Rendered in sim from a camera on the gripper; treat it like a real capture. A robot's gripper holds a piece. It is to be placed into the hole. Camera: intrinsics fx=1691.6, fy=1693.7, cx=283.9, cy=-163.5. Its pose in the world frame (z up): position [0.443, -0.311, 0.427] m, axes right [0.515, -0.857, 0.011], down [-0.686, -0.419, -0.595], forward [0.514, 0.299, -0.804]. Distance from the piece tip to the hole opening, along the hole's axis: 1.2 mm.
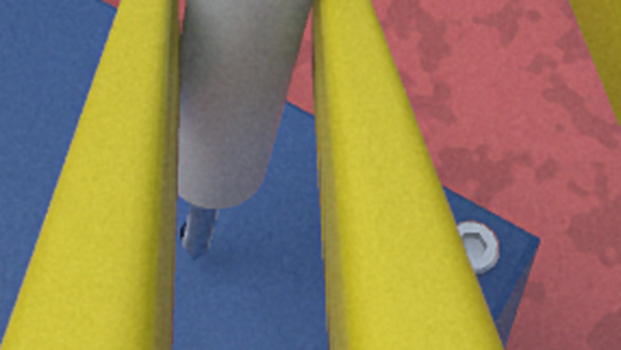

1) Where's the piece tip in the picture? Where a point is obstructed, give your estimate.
(193, 258)

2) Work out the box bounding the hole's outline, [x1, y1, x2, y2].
[179, 219, 209, 246]

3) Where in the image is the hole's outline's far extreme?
(193, 219)

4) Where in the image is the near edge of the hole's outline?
(195, 247)

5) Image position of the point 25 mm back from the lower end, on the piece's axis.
(216, 149)

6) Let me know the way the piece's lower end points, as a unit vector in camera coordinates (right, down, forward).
[-0.13, 0.59, 0.80]

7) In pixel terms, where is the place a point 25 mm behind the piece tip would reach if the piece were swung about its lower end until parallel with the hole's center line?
(184, 148)

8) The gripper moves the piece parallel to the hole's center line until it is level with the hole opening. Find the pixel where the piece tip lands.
(194, 263)

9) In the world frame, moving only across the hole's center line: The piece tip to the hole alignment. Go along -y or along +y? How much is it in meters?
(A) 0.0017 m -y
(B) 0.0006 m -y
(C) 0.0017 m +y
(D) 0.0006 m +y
C

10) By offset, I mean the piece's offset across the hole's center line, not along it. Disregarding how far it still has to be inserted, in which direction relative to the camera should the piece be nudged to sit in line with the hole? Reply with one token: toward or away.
away

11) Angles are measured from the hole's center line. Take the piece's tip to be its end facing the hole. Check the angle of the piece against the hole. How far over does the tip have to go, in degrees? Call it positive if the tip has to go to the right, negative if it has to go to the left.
+7°

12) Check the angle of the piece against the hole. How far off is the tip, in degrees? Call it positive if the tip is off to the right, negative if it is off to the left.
-7°

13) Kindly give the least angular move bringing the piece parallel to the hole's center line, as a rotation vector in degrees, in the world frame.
[-6, -4, 0]

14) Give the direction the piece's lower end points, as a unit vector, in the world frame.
[-0.06, 0.10, -0.99]

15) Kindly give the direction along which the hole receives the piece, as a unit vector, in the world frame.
[0.00, 0.00, -1.00]

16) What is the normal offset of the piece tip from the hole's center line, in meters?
0.0033
